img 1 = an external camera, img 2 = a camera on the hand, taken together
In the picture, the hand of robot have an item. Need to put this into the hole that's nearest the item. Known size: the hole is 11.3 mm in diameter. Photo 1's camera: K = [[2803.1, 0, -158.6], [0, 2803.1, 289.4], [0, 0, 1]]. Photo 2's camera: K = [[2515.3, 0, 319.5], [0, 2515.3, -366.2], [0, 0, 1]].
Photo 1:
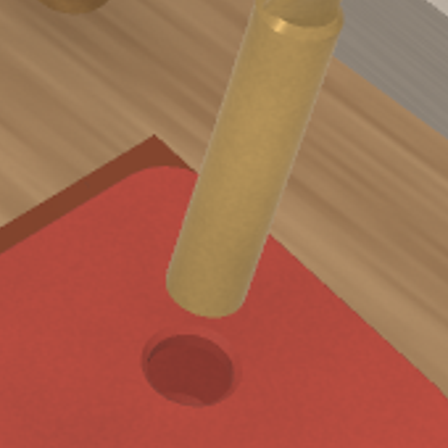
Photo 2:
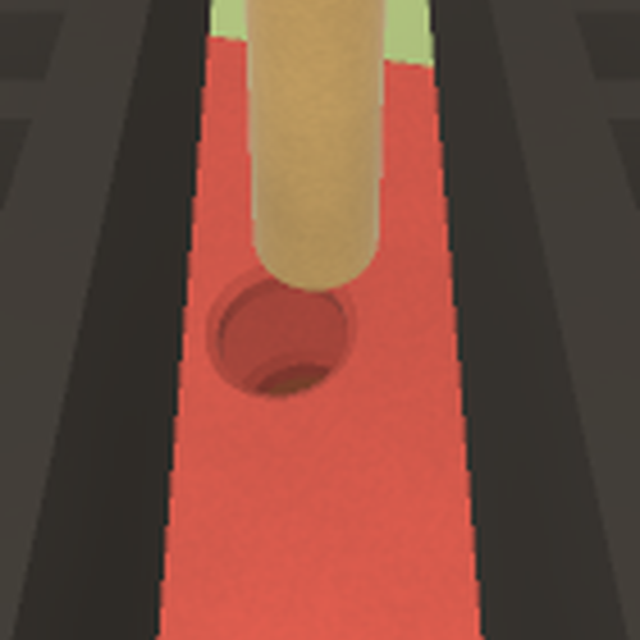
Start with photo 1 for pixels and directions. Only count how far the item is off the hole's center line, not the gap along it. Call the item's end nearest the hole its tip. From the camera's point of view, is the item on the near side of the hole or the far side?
The far side.

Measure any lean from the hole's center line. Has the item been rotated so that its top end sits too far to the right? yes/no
yes

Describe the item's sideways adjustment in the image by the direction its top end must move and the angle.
Left, 3°

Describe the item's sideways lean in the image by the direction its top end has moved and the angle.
Right, 3°

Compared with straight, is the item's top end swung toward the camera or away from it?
The top end is swung away from the camera.

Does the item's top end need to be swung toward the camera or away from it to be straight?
The top end needs to be swung toward the camera.

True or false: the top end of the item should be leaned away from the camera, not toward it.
False
